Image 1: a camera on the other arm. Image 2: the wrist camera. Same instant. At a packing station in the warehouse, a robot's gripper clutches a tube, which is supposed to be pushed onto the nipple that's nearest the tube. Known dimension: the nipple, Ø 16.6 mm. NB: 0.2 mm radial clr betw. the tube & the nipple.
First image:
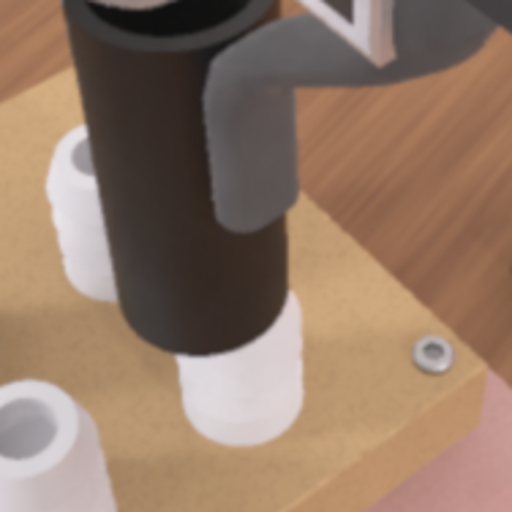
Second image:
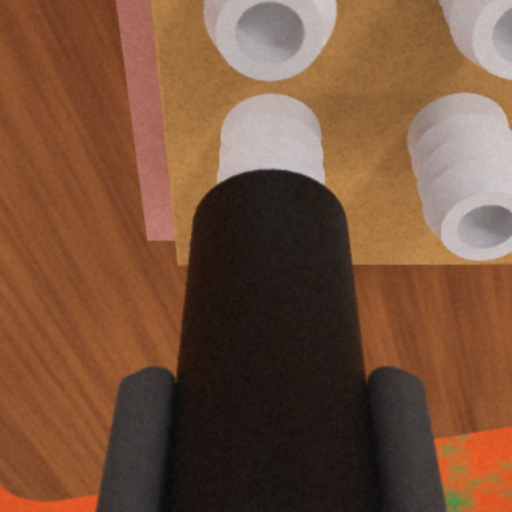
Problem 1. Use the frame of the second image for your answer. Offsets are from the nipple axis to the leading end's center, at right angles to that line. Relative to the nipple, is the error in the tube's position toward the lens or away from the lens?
Toward the lens
